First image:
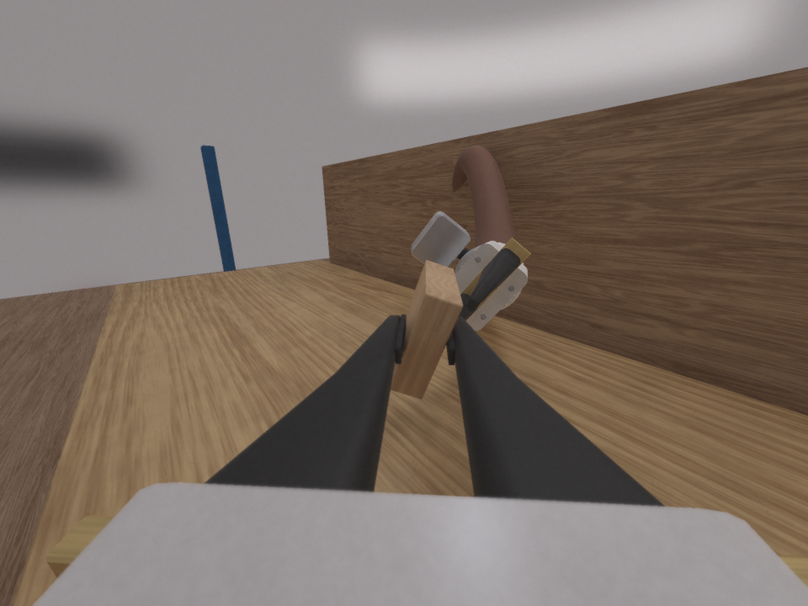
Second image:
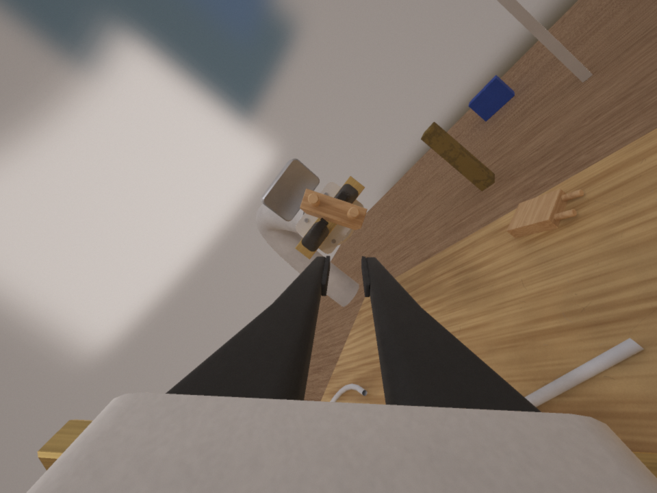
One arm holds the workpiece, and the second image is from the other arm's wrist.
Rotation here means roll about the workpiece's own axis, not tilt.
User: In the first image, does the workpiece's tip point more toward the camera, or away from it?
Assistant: away

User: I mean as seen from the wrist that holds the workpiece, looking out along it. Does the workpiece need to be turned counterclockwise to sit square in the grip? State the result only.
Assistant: yes
